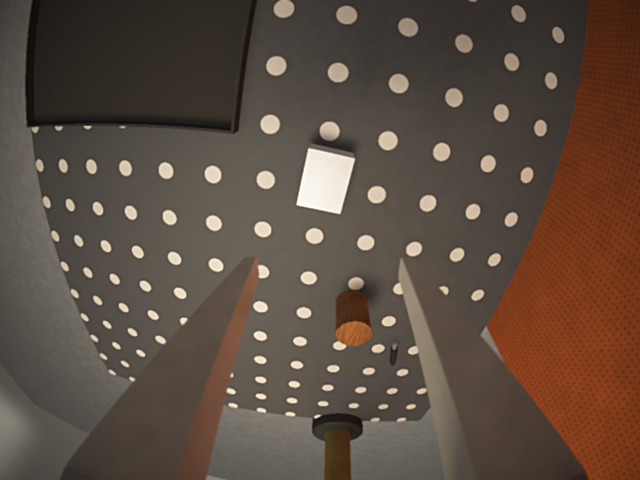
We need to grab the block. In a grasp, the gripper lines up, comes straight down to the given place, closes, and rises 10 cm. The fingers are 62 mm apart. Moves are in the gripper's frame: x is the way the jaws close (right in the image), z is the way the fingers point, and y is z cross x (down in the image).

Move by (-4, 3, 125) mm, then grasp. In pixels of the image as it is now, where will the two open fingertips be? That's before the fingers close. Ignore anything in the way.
(285, 182) and (362, 182)

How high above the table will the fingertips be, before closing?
18 mm

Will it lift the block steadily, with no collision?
Yes.
